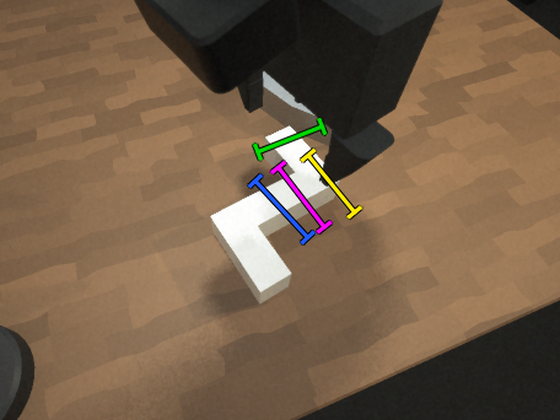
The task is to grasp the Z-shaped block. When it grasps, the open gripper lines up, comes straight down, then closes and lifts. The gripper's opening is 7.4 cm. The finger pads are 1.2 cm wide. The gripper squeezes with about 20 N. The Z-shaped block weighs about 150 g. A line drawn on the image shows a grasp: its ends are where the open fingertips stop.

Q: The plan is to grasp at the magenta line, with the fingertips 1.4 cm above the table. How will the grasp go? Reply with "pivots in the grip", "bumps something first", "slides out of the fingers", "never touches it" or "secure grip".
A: bumps something first
